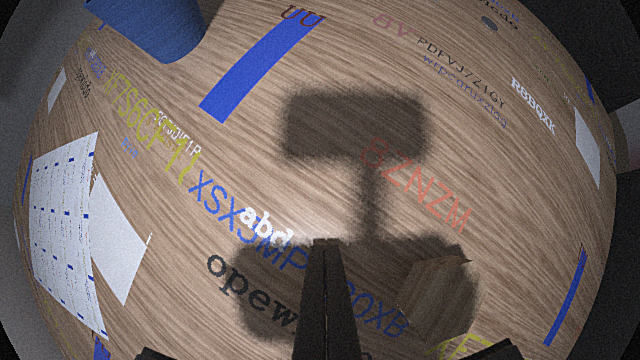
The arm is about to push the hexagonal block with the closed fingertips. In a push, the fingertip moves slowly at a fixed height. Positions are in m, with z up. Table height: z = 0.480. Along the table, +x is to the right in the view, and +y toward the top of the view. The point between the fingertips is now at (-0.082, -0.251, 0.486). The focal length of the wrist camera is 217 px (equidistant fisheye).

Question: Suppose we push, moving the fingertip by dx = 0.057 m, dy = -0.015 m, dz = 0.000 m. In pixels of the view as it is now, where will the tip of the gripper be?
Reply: (427, 269)

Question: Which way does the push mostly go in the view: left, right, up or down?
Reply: right

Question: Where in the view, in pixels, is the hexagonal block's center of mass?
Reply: (442, 298)

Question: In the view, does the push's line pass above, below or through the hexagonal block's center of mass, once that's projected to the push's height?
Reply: Above it

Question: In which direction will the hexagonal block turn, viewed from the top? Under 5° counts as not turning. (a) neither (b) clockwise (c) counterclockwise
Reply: b
